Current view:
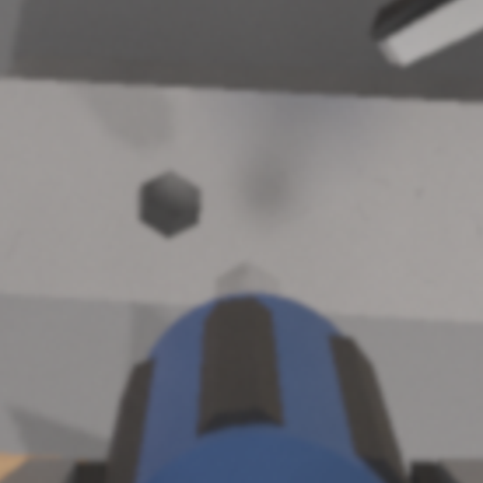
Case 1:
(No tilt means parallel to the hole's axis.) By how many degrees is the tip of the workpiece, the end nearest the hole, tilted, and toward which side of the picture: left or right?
2° to the left

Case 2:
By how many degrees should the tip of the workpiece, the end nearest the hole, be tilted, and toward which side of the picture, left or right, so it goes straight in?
2° to the right

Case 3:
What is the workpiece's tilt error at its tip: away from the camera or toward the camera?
The tip is off by 7° away from the camera.

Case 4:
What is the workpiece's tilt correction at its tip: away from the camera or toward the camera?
The tip needs 7° toward the camera.

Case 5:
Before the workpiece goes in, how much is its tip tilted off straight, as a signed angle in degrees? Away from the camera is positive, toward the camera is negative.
+7°

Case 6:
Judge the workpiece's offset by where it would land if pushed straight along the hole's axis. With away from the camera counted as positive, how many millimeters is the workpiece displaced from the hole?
1.7 mm

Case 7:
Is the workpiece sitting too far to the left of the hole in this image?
No

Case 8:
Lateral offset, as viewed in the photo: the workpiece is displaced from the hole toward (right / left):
Right

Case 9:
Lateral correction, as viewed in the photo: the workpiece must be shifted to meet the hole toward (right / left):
Left
